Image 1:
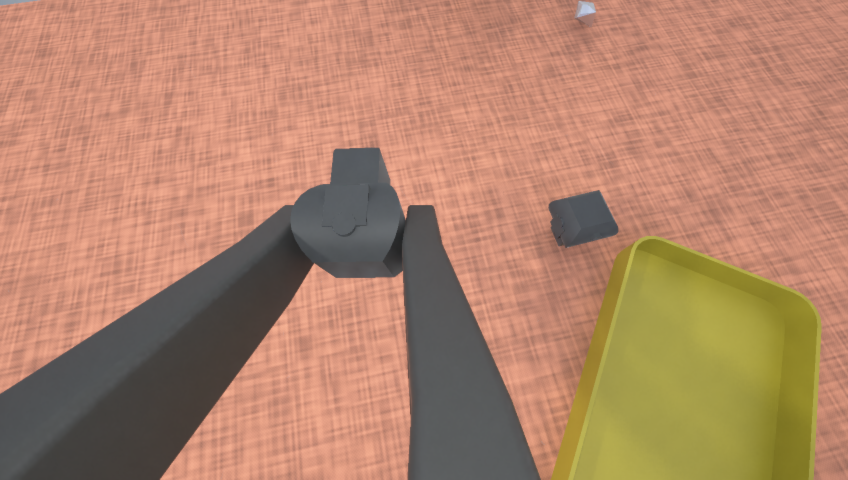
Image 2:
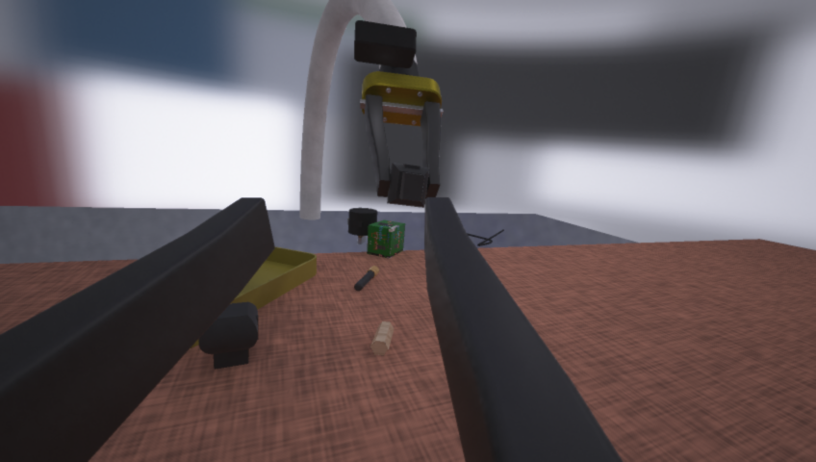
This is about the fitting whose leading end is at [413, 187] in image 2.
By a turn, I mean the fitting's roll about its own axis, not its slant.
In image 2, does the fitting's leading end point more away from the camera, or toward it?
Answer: Toward
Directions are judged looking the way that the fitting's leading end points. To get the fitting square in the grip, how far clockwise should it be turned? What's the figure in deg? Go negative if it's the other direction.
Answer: +3
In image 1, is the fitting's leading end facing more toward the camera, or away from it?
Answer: Away
